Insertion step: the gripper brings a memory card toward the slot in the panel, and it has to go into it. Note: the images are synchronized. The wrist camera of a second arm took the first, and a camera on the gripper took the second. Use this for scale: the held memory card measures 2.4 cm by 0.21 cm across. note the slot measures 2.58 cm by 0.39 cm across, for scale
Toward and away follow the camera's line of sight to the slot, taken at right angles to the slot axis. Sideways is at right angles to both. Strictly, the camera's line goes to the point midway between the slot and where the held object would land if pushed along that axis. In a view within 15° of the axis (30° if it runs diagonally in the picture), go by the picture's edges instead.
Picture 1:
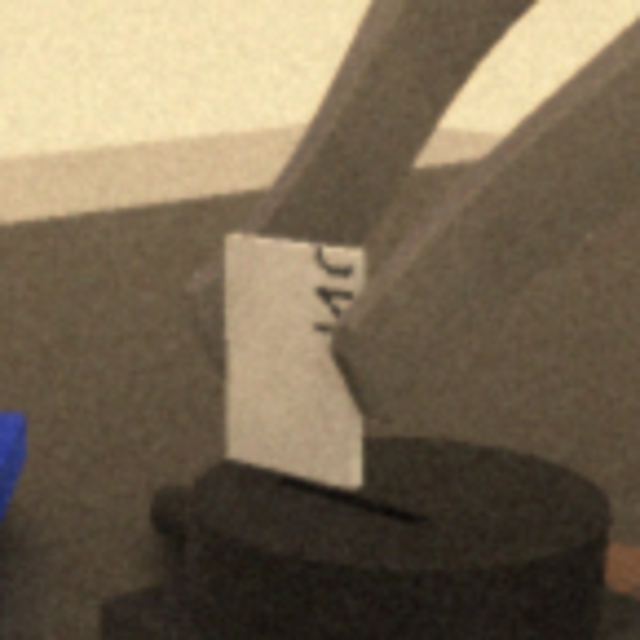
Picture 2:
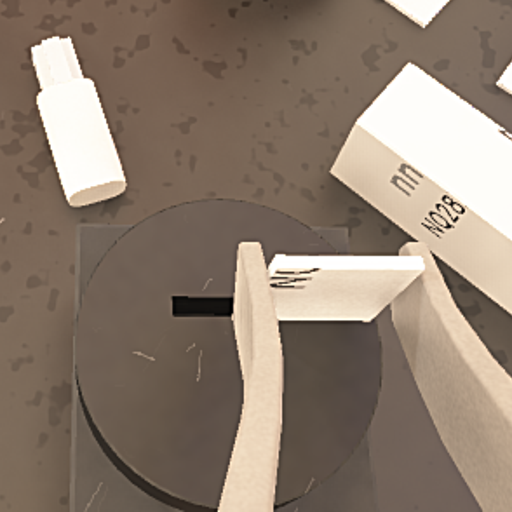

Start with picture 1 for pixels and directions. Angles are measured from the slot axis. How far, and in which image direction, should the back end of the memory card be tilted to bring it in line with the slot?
2° to the right

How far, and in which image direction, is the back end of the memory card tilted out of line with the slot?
2° to the left

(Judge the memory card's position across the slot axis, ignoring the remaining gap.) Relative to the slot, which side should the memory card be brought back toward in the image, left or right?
Right

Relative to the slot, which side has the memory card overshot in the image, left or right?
Left

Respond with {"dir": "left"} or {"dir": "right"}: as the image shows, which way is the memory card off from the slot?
{"dir": "left"}

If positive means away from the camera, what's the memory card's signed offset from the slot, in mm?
+9.6 mm

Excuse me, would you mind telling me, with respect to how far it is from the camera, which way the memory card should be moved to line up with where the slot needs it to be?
Nearer the camera

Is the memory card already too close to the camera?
No

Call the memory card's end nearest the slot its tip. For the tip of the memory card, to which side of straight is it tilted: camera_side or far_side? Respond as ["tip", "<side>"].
["tip", "camera_side"]

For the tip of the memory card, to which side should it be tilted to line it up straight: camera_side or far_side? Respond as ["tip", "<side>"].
["tip", "far_side"]
